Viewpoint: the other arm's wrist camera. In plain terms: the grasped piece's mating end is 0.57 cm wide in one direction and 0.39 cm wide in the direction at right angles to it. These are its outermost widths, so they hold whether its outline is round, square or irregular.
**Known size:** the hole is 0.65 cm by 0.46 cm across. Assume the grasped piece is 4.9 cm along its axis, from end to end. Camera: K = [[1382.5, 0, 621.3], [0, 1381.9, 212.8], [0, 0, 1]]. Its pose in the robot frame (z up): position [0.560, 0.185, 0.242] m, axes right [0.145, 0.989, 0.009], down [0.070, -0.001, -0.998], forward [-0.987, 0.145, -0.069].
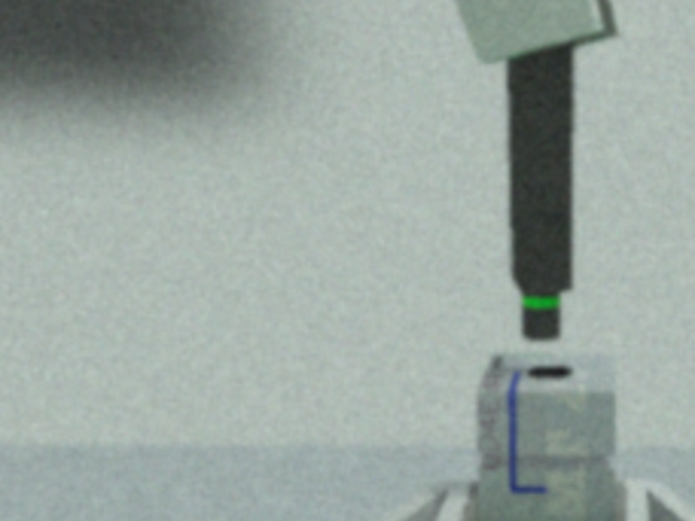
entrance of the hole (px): (549, 372)
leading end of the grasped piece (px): (540, 336)
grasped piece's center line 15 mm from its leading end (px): (539, 188)
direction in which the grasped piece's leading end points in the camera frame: [0.00, 0.99, 0.10]
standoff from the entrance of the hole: 0.0037 m
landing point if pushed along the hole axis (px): (541, 372)

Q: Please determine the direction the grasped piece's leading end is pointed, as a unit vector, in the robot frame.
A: [-0.03, 0.02, -1.00]

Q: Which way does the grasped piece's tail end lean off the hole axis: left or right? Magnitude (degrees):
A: 0°

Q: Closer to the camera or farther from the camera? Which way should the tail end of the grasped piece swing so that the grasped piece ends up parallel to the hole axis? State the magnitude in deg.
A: 1° closer

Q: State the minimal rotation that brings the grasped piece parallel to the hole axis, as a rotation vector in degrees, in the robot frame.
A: [0, 1, 0]

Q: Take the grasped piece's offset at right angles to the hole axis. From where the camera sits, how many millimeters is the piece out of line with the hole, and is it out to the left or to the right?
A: 0.9 mm, to the left

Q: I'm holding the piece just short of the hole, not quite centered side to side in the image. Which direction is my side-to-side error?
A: Leftward.
